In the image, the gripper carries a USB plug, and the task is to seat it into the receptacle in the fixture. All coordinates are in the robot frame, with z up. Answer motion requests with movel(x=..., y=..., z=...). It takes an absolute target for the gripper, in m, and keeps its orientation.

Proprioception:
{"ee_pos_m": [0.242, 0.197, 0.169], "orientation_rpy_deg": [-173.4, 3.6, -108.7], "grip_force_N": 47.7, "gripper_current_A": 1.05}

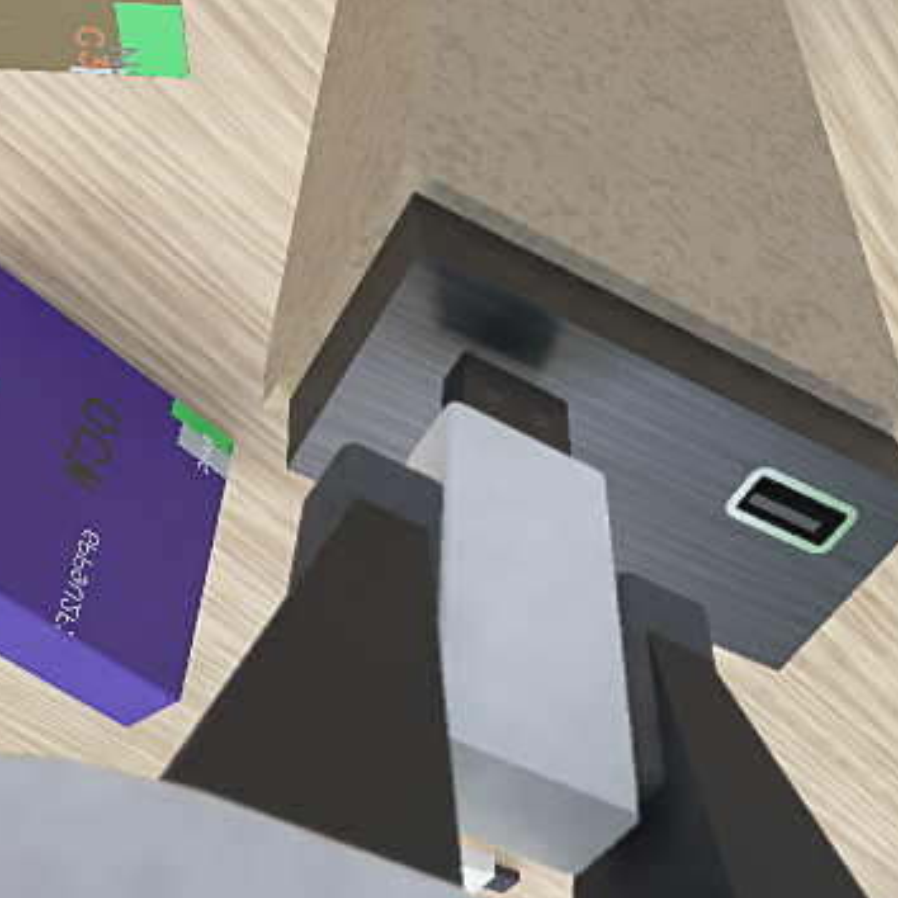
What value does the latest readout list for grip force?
47.7 N
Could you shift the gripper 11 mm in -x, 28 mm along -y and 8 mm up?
movel(x=0.231, y=0.169, z=0.177)
